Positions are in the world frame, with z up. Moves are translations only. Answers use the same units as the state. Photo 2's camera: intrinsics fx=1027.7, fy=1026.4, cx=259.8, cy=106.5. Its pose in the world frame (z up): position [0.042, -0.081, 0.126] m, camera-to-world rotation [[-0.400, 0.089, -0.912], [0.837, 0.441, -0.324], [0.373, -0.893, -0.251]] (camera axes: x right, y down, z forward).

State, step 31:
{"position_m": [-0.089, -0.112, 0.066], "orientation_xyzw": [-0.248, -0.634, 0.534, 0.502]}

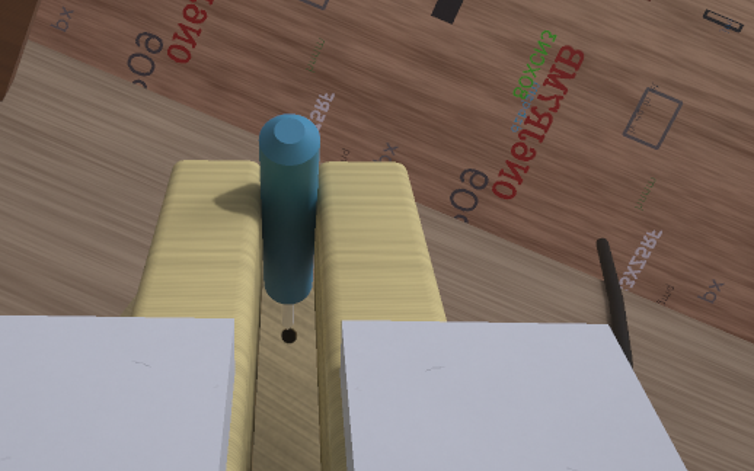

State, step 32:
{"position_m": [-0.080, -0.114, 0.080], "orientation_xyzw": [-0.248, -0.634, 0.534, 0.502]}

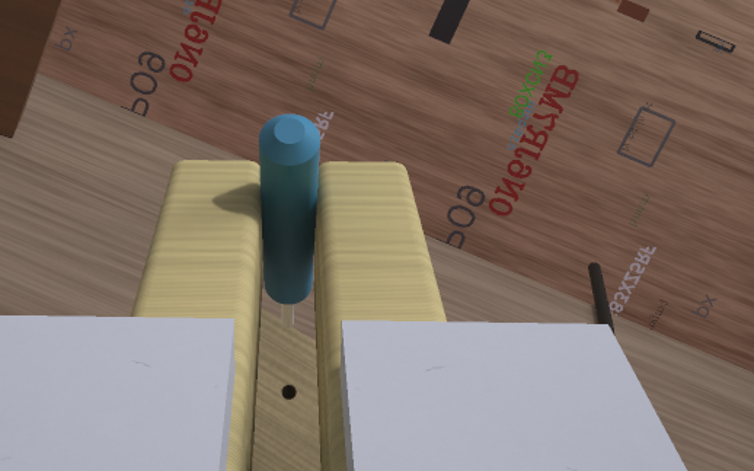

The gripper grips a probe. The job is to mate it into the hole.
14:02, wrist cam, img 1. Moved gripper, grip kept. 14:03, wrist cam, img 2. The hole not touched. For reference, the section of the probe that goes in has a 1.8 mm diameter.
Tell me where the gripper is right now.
[-0.080, -0.114, 0.080]
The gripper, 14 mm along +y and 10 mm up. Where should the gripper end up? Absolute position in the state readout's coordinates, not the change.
[-0.080, -0.100, 0.090]
